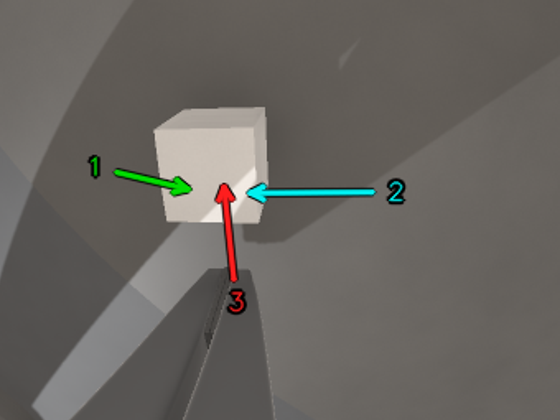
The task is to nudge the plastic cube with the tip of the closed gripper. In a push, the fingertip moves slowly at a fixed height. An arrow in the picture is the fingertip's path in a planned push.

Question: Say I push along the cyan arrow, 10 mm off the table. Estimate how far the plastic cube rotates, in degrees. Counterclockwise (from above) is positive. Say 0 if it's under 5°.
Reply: -33
